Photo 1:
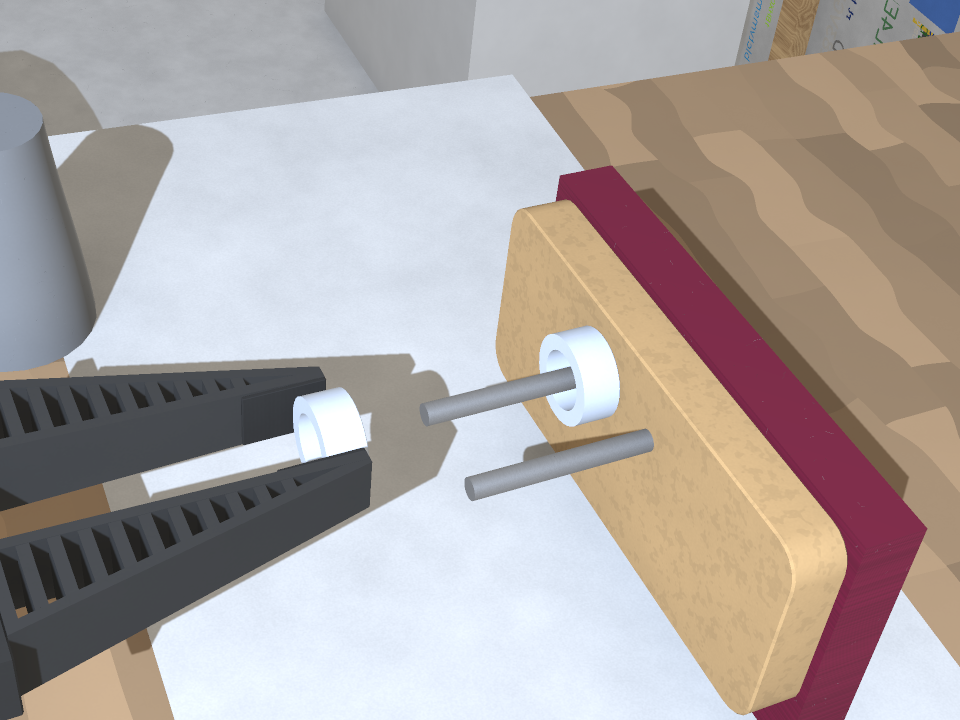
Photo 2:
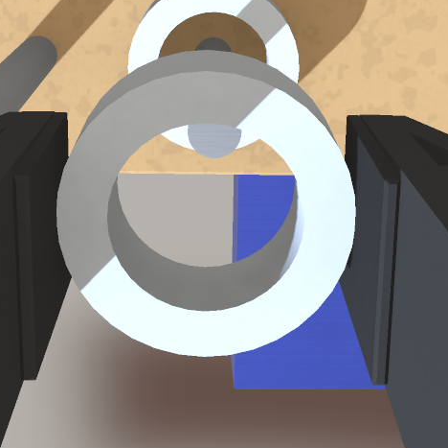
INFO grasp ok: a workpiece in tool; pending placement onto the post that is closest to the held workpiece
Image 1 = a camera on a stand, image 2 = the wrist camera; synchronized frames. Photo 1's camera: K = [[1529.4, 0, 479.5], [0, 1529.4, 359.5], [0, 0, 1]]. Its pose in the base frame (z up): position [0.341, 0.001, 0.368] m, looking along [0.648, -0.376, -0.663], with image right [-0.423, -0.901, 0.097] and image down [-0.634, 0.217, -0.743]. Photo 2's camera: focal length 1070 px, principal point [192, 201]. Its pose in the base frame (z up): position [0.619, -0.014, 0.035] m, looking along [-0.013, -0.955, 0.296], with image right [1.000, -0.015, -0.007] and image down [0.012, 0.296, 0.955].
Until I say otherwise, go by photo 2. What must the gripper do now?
It's lined up and straight, so push it straight on.
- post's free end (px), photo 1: [424, 414]
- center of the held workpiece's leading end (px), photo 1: [350, 435]
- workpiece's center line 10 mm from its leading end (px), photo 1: [317, 444]
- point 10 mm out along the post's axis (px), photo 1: [391, 423]
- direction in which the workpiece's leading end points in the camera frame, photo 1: [0.90, -0.21, 0.38]
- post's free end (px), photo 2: [214, 132]
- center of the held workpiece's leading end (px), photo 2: [206, 183]
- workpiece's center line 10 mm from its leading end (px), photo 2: [205, 213]
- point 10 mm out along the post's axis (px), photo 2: [214, 152]
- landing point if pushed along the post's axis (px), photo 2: [206, 132]
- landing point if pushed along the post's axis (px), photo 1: [425, 417]
